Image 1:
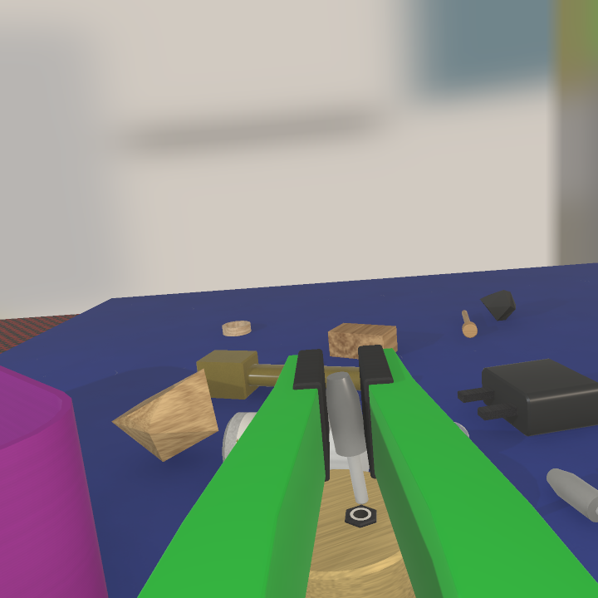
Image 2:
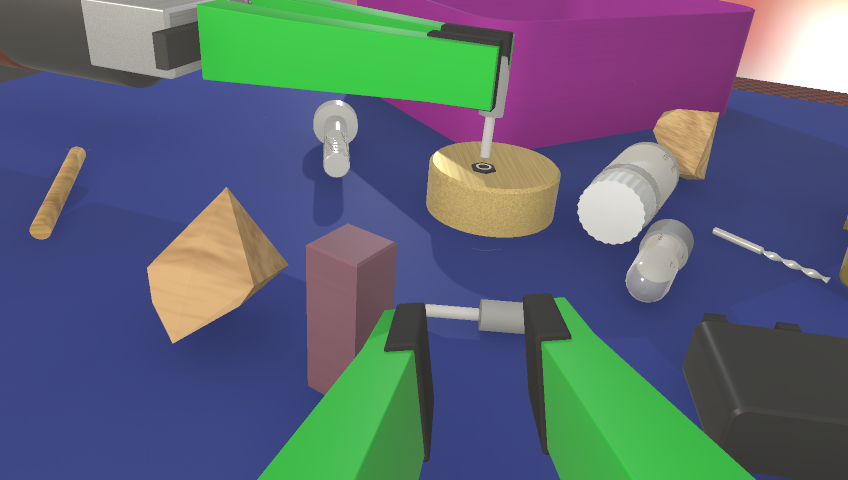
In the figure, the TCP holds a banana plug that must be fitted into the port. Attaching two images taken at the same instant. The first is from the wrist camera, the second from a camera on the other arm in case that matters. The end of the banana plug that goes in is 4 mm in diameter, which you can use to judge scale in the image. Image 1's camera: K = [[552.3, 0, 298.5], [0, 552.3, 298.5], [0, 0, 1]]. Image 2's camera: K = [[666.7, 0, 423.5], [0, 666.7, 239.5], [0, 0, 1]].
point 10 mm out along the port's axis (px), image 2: (486, 144)
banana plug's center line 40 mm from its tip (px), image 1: (338, 379)
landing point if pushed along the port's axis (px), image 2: (483, 167)
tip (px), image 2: (484, 158)
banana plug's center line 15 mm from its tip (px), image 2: (489, 122)
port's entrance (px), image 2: (483, 166)
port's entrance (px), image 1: (360, 514)
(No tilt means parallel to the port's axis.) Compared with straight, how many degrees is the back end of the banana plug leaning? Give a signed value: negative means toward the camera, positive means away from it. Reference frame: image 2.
+6°
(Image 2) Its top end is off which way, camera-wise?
Away from the camera.
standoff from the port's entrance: 4.1 mm
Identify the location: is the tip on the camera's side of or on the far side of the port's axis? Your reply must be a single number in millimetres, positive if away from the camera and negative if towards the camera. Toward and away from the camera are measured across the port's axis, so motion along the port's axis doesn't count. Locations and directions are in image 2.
-0.8
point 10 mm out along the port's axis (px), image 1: (358, 484)
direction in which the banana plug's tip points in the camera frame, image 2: [-0.11, 0.92, 0.38]
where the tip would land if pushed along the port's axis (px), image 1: (363, 513)
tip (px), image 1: (362, 501)
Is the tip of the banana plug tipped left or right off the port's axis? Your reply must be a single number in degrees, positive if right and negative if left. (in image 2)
-1
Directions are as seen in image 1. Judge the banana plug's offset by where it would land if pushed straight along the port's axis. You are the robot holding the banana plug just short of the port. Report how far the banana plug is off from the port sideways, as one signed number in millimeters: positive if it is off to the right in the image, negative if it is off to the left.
+0.8 mm
